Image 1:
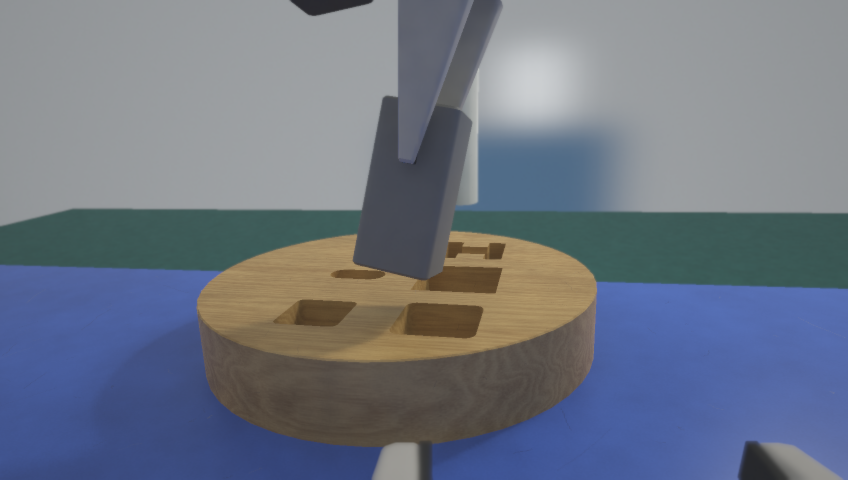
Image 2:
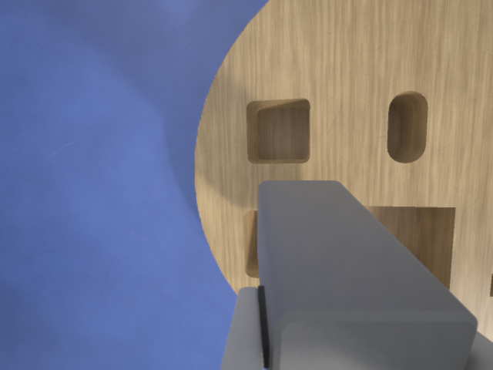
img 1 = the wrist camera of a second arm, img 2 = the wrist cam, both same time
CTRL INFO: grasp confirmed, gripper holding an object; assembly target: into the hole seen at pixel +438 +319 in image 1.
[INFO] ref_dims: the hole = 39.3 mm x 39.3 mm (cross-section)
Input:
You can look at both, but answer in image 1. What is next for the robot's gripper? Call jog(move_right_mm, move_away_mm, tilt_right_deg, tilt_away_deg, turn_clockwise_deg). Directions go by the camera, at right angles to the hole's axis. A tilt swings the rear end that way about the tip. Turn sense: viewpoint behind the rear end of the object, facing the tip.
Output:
jog(18.2, -15.4, -13, -8, -2)
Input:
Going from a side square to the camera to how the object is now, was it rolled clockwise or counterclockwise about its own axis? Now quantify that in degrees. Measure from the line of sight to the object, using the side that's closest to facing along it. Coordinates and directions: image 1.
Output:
Clockwise, 15°
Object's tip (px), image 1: (398, 268)
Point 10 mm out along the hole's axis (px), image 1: (438, 299)
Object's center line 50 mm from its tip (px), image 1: (418, 167)
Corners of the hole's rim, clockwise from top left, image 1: (408, 302), (484, 306), (474, 339), (386, 333)
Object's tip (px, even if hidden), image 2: (297, 218)
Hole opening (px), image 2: (278, 245)
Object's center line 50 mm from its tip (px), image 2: (327, 292)
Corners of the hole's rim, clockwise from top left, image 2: (243, 210), (316, 211), (315, 282), (244, 277)
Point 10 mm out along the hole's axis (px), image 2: (277, 252)
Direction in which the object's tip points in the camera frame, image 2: [0.00, -0.32, 0.95]
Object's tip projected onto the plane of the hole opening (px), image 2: (298, 208)
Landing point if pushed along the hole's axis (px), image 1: (400, 308)
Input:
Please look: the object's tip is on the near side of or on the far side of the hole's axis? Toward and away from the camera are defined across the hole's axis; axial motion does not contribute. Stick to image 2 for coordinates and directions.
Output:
Near side
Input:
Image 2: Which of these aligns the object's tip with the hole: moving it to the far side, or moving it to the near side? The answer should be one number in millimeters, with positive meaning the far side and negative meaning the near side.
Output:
+23
